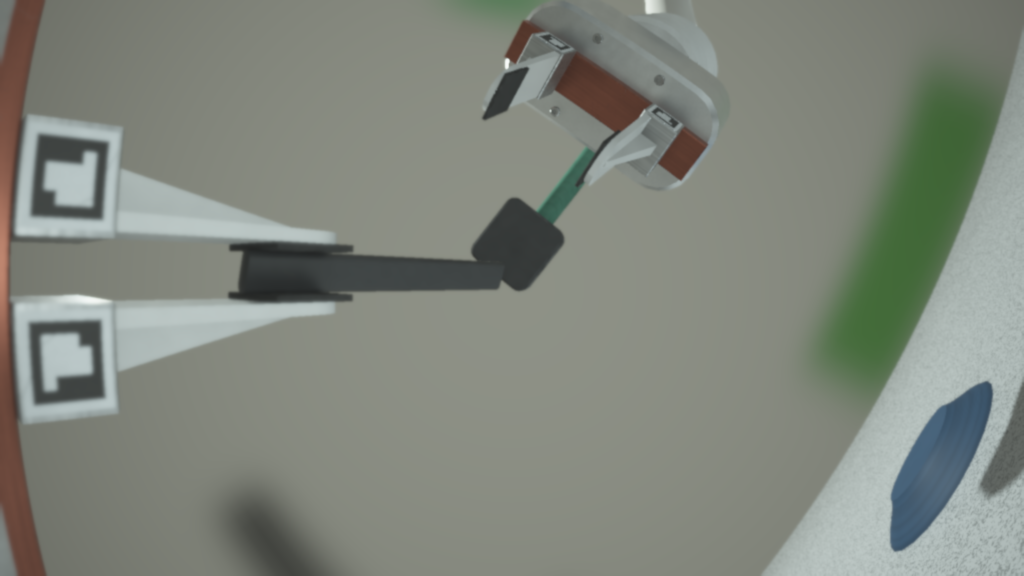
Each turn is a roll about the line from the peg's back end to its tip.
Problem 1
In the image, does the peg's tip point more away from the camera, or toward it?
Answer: Away
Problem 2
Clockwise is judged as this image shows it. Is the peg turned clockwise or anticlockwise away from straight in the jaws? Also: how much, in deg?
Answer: Clockwise, 15°
